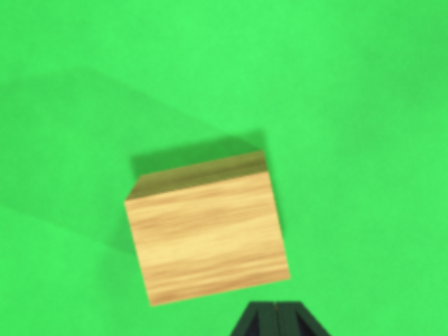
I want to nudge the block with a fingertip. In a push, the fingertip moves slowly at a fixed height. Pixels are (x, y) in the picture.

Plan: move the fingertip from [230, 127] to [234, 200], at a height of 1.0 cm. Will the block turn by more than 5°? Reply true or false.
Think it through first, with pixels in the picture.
In the picture, it goes mostly down.
The center of mass is at [210, 223]. Projected to the push's height, it's at [211, 214].
The push's line passes right of the center of mass.
Pushing down, right of the center of mass, turns it clockwise.
Answer: true
